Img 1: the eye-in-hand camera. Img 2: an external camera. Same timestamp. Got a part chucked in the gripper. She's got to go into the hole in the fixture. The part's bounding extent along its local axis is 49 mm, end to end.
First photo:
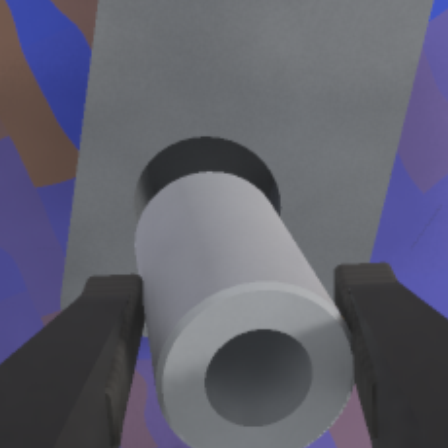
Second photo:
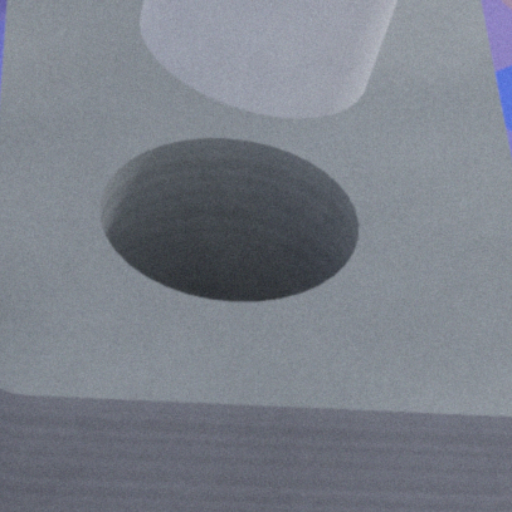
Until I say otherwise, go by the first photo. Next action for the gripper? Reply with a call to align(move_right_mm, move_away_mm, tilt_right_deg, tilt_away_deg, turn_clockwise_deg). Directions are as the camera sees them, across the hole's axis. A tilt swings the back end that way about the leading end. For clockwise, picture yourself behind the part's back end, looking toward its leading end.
align(-1.0, 2.3, -10, 2, 0)
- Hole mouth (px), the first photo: (206, 207)
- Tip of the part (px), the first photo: (208, 241)
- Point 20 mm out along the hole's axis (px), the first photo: (202, 243)
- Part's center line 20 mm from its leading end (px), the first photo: (224, 286)
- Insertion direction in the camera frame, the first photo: [0.04, -0.29, 0.96]
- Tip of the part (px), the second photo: (254, 48)
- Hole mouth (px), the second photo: (230, 216)
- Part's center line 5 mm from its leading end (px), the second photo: (266, 12)
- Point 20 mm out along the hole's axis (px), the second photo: (245, 86)
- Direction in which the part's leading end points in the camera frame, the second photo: [-0.29, 0.74, 0.60]
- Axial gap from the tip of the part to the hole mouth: 23.9 mm
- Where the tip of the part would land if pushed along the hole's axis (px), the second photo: (235, 205)
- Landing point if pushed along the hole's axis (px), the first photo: (212, 198)

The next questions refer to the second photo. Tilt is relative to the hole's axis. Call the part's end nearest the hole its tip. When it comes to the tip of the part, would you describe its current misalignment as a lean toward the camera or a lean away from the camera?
Toward

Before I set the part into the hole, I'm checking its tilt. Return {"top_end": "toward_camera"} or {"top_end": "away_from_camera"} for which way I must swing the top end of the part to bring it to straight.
{"top_end": "toward_camera"}

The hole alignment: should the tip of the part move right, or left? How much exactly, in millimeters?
0.6 mm left
